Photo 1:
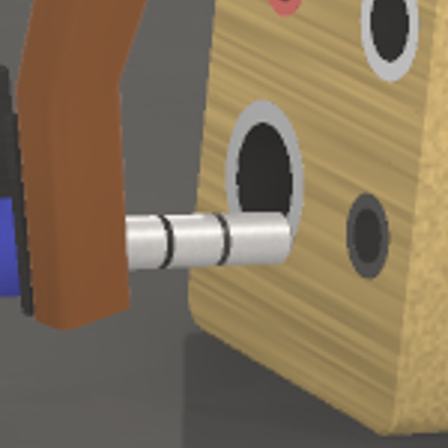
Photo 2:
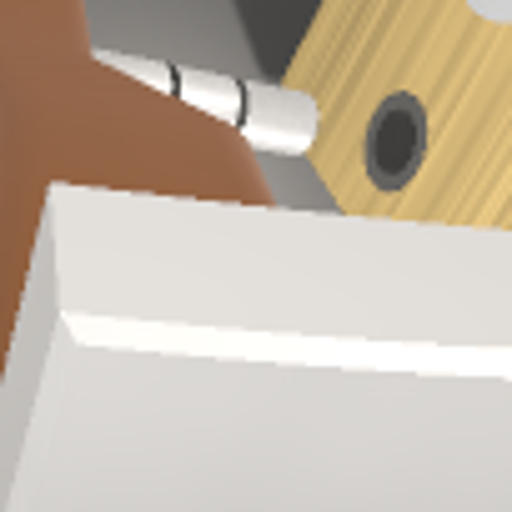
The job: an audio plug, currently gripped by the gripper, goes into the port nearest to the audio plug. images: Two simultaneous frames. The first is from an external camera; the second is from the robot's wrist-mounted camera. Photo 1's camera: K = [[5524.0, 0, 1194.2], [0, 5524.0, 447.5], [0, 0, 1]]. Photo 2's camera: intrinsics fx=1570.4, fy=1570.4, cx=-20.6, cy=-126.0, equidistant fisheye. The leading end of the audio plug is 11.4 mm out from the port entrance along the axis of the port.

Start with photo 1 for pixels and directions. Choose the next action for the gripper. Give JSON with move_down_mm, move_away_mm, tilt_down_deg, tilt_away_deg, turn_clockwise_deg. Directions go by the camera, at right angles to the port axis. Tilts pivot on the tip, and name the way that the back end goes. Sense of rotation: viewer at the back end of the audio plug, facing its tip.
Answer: {"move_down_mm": 0.2, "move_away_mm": 0.0, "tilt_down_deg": 0, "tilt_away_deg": 0, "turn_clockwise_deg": 0}
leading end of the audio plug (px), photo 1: x=284, y=237
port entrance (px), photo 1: x=367, y=236
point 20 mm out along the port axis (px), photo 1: x=221, y=240
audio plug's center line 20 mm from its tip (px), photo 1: x=135, y=242
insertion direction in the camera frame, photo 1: [0.79, -0.05, 0.61]
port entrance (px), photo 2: x=395, y=141
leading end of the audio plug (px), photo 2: x=306, y=125
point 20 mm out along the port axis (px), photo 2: x=233, y=111
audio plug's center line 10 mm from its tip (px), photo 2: x=222, y=109
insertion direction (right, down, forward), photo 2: [0.91, 0.23, 0.35]
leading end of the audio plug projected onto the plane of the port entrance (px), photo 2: x=396, y=142
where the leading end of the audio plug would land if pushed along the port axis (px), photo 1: x=367, y=234
